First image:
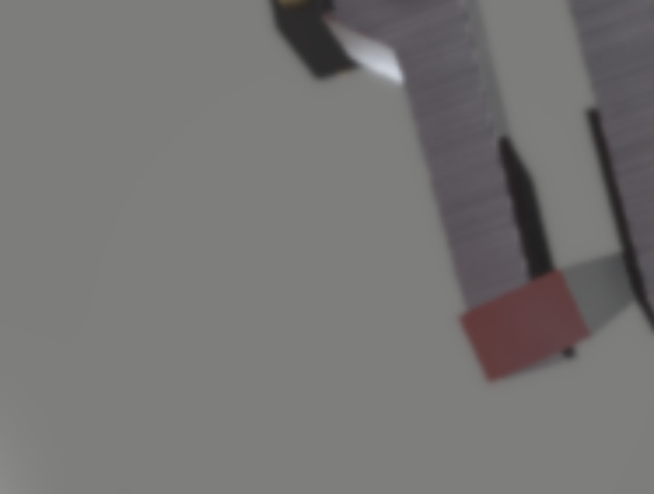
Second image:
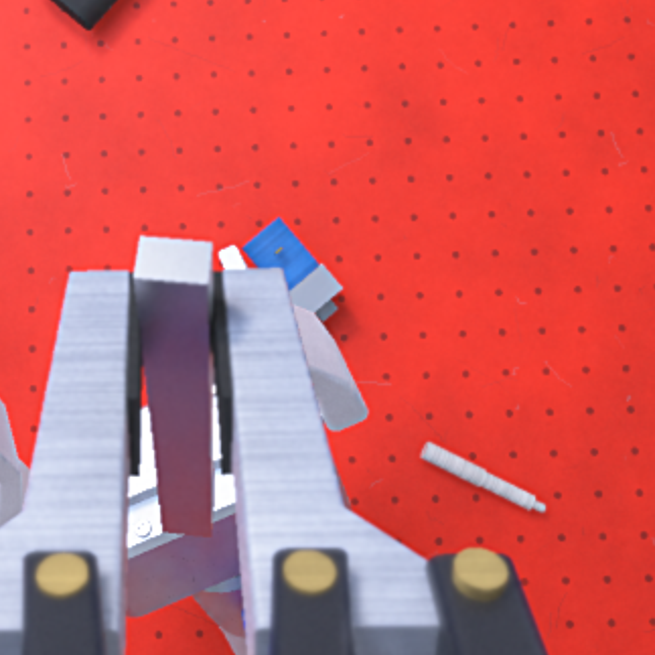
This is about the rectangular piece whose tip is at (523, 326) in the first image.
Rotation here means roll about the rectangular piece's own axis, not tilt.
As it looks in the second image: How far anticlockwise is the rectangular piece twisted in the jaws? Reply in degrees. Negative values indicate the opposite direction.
-8
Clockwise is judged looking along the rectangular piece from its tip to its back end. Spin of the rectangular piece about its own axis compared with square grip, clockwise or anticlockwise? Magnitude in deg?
Anticlockwise, 8°
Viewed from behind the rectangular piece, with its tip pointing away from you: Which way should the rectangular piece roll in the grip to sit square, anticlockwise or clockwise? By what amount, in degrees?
Anticlockwise, 8°
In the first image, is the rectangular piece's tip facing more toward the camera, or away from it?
Toward
